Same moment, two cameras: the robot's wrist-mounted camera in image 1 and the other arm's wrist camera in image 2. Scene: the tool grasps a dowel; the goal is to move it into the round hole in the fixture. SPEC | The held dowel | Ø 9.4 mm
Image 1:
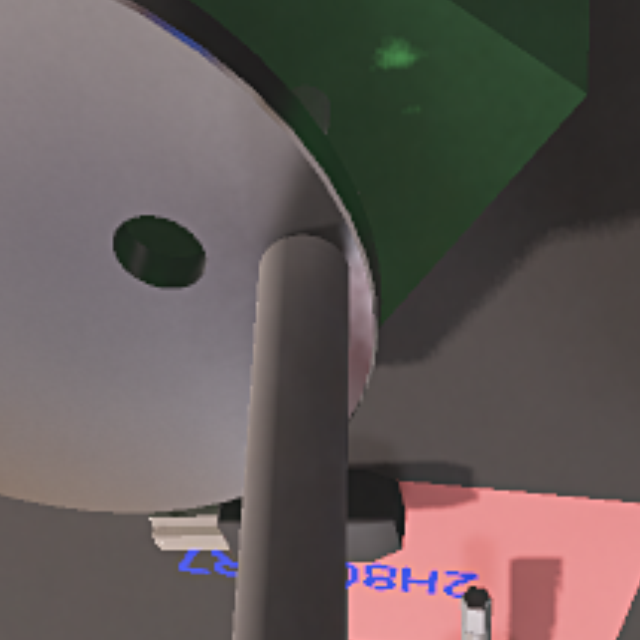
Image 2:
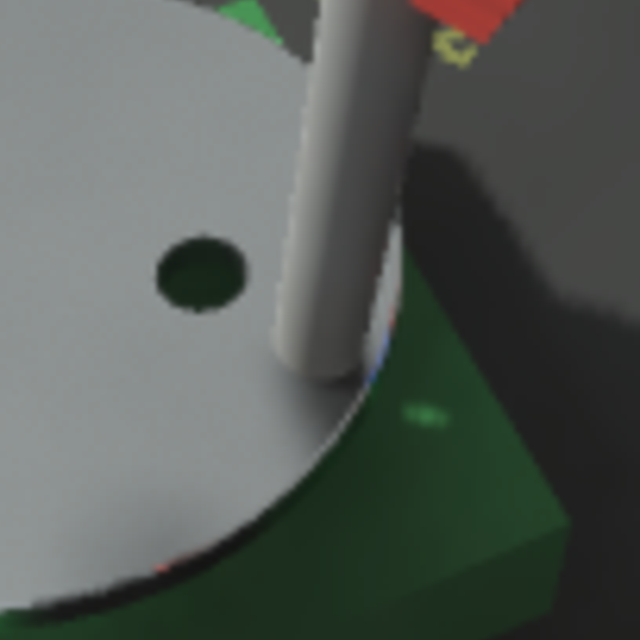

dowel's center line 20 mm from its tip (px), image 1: (298, 417)
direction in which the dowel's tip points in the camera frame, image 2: [-0.14, 0.58, 0.80]
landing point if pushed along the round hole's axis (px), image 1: (305, 268)
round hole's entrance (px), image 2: (202, 273)
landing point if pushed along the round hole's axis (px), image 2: (319, 344)
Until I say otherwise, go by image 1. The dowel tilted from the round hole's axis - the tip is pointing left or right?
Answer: left
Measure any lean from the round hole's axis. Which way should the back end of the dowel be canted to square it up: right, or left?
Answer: It should be canted left.
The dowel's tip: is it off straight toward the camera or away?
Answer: Away, by 5°.
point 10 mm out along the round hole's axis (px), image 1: (141, 326)
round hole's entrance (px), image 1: (159, 253)
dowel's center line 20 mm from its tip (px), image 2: (341, 220)
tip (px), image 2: (319, 340)
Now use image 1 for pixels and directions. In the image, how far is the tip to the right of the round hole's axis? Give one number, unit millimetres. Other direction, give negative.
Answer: 14.8
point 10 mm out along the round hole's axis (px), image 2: (193, 215)
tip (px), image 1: (304, 273)
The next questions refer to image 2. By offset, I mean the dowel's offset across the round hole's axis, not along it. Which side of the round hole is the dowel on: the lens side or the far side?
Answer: the lens side
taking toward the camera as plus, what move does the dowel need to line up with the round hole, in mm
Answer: -10.2 mm
